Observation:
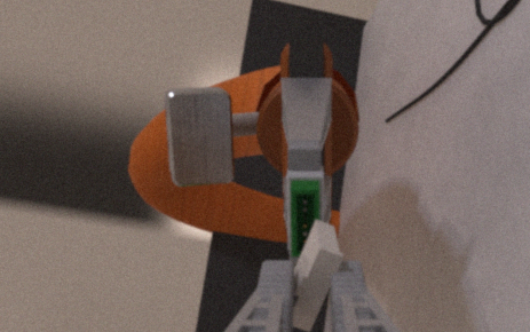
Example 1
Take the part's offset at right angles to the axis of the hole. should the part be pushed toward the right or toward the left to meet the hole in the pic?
toward the left
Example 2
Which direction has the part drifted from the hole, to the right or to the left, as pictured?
It has drifted to the right.
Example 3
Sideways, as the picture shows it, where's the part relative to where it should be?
Too far right
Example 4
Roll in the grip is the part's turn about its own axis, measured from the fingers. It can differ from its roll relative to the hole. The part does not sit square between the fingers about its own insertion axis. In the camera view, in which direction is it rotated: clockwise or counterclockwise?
Clockwise
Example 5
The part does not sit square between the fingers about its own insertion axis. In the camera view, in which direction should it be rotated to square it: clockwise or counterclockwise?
Counterclockwise
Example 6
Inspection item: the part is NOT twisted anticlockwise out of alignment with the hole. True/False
True
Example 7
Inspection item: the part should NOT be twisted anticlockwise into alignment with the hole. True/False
False
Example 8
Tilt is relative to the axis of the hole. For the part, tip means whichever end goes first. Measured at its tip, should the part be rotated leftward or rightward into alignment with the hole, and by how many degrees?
Rightward, 2°
